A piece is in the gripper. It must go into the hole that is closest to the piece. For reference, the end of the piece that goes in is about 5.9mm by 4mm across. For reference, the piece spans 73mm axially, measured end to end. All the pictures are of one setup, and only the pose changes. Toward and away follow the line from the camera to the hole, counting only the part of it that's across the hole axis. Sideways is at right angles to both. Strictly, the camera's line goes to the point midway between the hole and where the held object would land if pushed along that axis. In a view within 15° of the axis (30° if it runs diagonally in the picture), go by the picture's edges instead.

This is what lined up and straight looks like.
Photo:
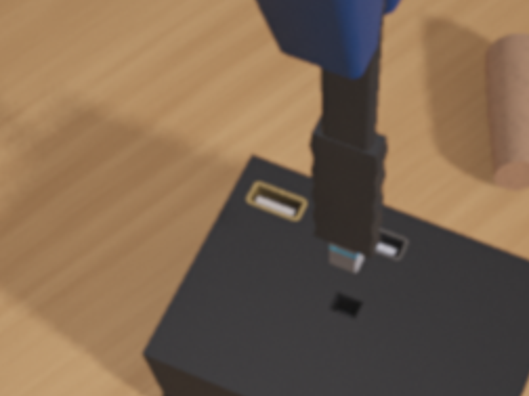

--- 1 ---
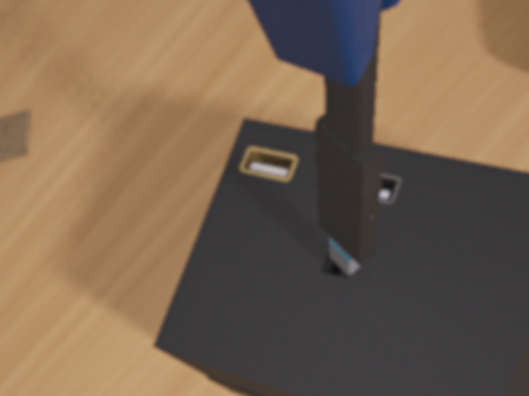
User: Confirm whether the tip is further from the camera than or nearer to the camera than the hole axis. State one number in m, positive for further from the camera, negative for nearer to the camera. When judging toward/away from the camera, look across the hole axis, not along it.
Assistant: -0.0039
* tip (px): [346, 260]
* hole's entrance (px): [337, 264]
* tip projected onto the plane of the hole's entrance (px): [355, 270]
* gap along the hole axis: 0.0051 m
